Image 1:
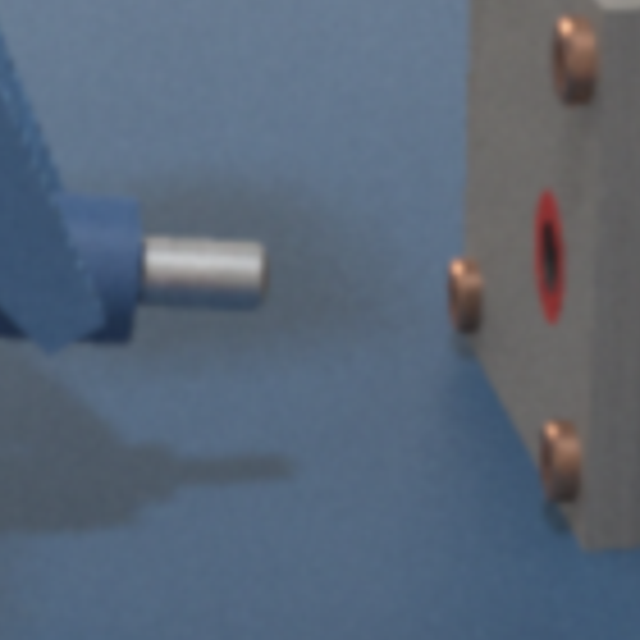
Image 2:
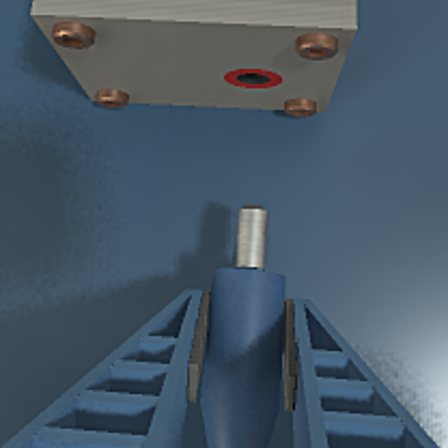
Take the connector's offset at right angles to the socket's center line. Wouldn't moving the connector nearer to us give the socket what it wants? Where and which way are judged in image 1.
No

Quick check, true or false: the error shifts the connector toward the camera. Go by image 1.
True

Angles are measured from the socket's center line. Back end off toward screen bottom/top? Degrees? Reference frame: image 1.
Toward screen top, 6.8°

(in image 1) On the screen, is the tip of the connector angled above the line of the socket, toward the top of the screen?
No
